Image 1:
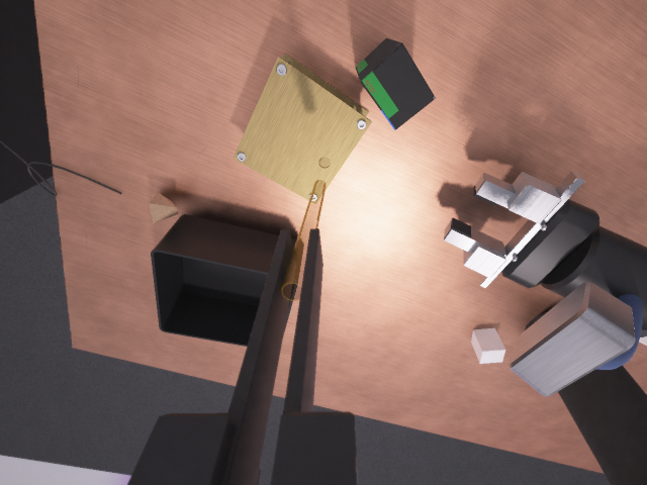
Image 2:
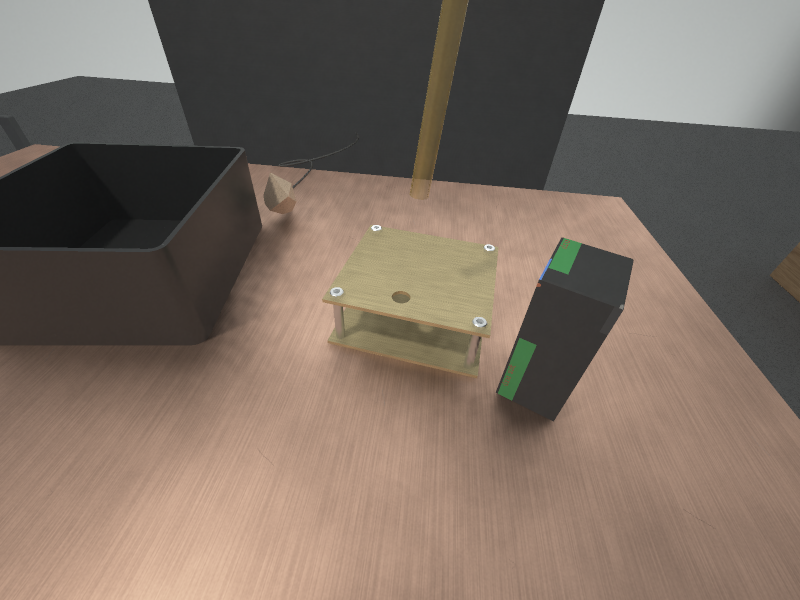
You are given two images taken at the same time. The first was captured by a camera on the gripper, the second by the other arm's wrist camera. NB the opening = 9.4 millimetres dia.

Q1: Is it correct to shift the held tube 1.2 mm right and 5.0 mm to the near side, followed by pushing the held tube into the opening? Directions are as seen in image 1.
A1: No. That move goes the wrong way. Tilt the held tube's rear end 2° right and 6° to the far side, pivoting on its tip. Move the held tube 1.2 mm right and 5.0 mm to the far side. Then push it straight in.
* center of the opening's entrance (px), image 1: (324, 162)
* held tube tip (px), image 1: (320, 185)
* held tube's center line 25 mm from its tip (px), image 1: (316, 200)
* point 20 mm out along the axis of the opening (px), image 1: (323, 172)
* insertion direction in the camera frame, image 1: [0.02, -0.59, 0.81]
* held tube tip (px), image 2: (419, 195)
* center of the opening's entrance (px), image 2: (401, 297)
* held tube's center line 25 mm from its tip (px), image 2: (431, 130)
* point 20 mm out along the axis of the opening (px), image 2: (403, 264)
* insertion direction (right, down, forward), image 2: [-0.04, 0.75, 0.65]
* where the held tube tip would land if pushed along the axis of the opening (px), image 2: (410, 294)
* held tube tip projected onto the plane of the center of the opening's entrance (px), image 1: (323, 156)
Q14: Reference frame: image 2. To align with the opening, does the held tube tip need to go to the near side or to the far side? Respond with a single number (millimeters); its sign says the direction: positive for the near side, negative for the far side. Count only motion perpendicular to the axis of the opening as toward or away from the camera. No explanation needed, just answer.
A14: 2.3
